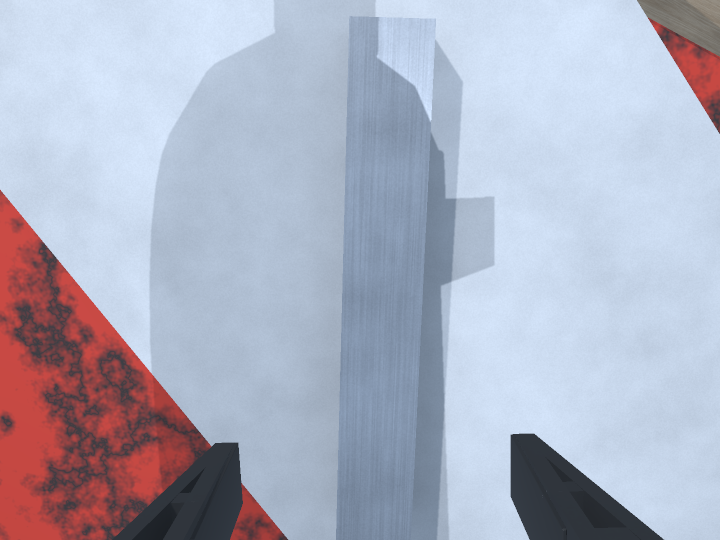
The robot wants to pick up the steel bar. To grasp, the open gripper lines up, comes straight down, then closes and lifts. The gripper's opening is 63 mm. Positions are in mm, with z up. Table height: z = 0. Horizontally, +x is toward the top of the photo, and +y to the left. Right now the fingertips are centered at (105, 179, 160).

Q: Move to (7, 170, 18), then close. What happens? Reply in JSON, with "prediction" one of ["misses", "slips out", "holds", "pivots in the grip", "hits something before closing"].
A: {"prediction": "pivots in the grip"}

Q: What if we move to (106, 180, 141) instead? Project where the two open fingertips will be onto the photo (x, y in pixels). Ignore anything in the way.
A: (249, 435) and (488, 428)

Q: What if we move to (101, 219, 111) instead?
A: (144, 407) and (344, 400)

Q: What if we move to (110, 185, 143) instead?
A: (227, 425) and (470, 417)
